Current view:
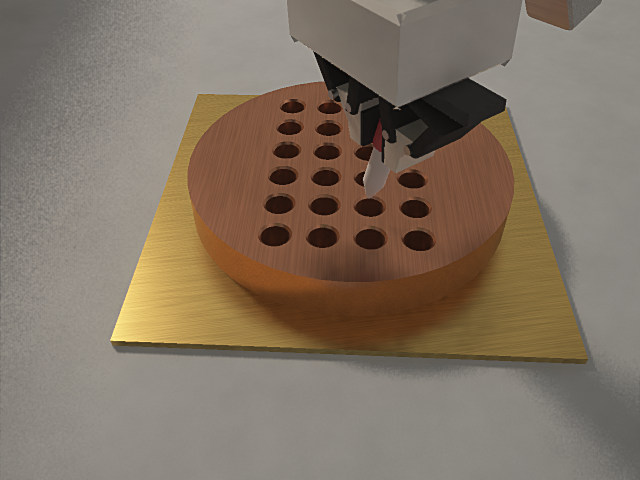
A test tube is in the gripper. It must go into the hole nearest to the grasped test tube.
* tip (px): (368, 196)
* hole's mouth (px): (369, 205)
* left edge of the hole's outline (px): (355, 204)
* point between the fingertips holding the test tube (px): (390, 146)
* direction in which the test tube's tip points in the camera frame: [-0.19, 0.68, 0.71]
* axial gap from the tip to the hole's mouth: 11.5 mm
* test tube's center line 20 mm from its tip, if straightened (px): (371, 166)
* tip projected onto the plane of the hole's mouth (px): (367, 212)
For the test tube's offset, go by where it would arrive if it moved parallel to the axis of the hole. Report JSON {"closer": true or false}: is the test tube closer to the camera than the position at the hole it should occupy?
{"closer": true}
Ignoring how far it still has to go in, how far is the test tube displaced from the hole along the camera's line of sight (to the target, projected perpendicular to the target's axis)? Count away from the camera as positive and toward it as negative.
-5.7 mm
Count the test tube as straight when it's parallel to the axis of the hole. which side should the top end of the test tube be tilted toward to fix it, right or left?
left
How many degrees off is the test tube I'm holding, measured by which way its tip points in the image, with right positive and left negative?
-11.4°
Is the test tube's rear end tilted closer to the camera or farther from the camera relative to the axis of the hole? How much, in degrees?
closer, 0.9°
